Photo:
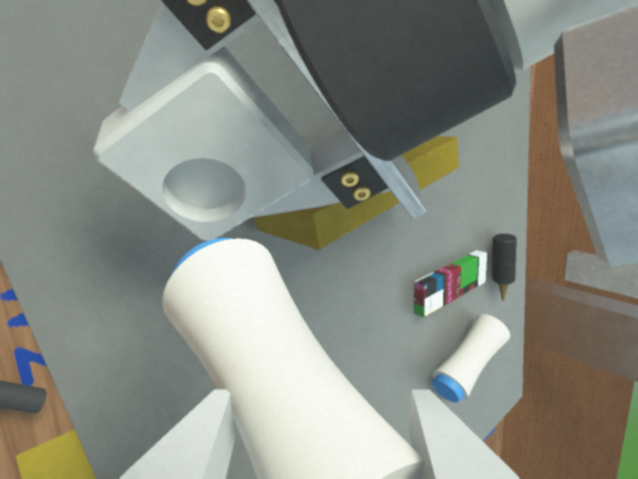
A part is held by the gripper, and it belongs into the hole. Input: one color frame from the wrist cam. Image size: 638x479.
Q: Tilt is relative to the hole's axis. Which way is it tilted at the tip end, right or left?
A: left
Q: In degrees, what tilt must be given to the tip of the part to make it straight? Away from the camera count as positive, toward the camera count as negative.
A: -7°
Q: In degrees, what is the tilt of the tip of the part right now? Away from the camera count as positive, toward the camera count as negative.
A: +7°
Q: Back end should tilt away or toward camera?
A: away
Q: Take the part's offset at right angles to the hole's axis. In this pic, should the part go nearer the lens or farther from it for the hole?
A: Nearer
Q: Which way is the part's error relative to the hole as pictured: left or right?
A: Right
